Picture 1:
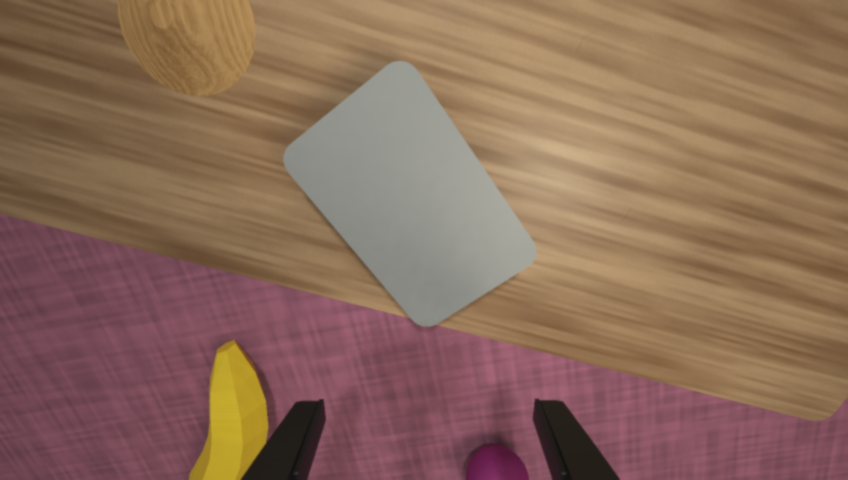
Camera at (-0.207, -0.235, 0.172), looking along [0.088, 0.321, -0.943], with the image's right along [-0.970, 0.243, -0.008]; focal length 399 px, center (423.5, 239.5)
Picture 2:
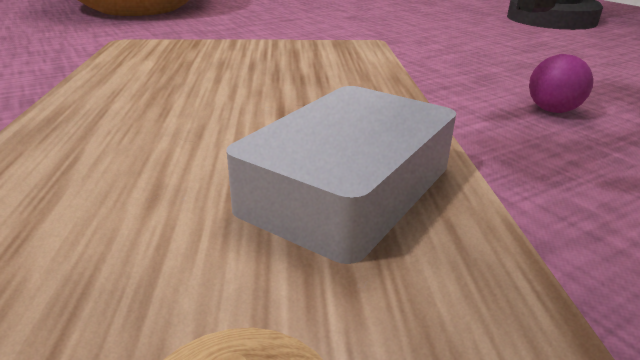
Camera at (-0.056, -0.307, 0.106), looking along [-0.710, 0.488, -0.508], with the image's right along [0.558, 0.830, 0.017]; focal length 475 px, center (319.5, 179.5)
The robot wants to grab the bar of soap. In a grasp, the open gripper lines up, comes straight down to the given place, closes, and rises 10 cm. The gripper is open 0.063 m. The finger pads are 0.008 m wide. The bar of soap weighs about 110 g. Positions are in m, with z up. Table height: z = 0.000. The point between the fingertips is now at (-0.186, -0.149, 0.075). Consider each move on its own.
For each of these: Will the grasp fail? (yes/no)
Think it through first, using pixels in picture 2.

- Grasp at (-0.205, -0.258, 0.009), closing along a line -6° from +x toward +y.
Open fingertips: (182, 159) and (231, 240)
Their height above the table: 0.009 m
Way in: clear.
Between the pads: nothing. They close 0.005 m to the side of it.
Answer: yes

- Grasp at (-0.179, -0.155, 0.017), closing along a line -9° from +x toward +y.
Open fingertips: (406, 112) and (499, 170)
Their height above the table: 0.017 m
Way in: clear.
The fingers overlap it by 0.009 m from their tips.
They meet a corner or a slope.
That's too steep for friction to hold.
Answer: yes
